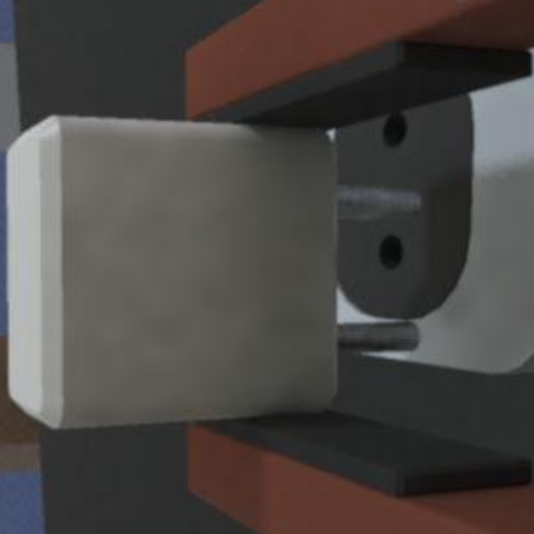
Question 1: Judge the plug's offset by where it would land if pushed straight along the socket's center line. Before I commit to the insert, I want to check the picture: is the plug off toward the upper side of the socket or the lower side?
It's off toward the lower side in the picture.

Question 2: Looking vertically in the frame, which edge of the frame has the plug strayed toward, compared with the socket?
The bottom edge

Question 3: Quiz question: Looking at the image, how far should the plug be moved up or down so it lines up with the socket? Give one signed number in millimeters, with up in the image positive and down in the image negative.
+12 mm

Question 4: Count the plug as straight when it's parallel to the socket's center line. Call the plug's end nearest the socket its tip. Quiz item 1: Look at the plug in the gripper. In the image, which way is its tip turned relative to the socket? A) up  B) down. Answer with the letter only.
A

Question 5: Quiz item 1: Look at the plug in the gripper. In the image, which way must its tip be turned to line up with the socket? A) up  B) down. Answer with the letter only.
B

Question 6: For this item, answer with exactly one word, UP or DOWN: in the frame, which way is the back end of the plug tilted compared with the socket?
DOWN

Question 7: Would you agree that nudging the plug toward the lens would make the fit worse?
Yes
